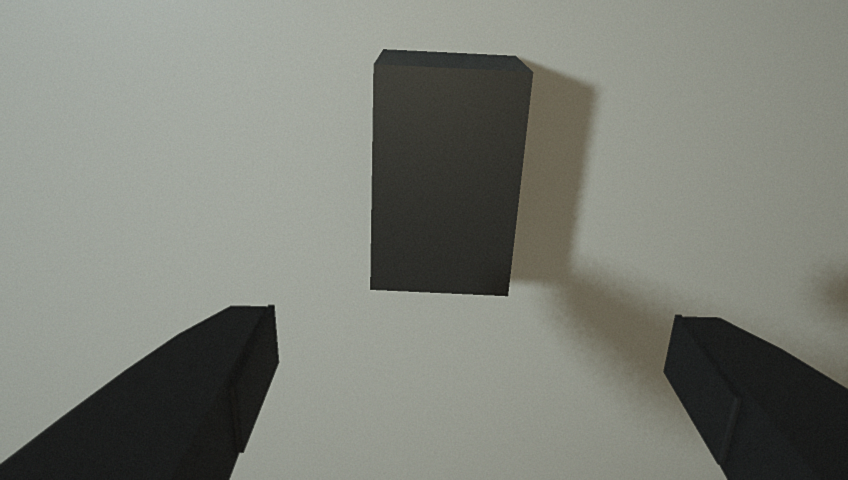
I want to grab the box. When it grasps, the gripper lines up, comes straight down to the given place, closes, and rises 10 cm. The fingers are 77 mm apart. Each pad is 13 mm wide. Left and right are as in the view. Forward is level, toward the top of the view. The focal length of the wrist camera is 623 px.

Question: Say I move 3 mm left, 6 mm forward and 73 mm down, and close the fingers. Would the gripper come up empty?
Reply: Yes.

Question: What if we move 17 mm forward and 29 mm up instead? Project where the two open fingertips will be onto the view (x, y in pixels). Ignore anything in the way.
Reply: (221, 333) and (756, 347)

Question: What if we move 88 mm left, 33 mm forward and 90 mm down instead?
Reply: (50, 88) and (298, 94)

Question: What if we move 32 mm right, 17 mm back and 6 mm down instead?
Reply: (440, 389) and (796, 398)

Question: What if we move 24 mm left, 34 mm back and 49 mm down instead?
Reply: (243, 344) and (507, 351)

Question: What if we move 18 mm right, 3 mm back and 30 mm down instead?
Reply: (381, 278) and (697, 286)

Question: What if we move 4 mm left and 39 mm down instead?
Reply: (295, 252) and (597, 260)

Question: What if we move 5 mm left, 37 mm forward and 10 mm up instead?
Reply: (212, 167) and (694, 179)

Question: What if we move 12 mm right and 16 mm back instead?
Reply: (342, 402) and (714, 411)
